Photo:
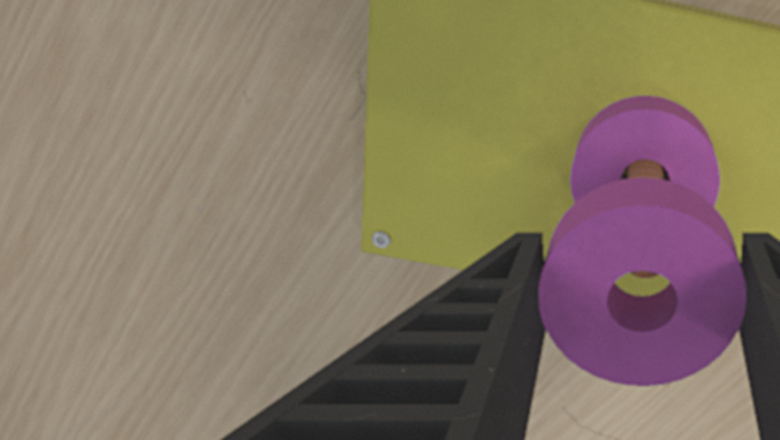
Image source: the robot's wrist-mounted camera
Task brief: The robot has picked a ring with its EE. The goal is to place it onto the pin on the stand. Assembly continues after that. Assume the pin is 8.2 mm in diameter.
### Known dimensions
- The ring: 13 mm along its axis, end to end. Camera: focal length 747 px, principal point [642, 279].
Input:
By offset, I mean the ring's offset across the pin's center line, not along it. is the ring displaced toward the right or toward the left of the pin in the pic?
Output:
toward the left
